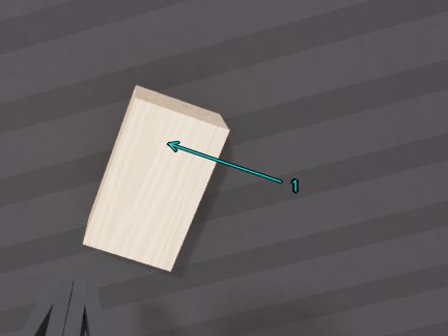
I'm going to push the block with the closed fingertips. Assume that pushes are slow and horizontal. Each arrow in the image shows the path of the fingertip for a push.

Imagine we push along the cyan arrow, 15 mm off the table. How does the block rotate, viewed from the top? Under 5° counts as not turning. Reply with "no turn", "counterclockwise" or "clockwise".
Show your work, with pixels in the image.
The push goes from [281, 181] to [169, 143].
In the image, it goes mostly left.
The center of mass is at [153, 177]. Projected to the push's height, it's at [153, 182].
The push's line passes above the center of mass.
Pushing left, above the center of mass, turns it counterclockwise.
Answer: counterclockwise
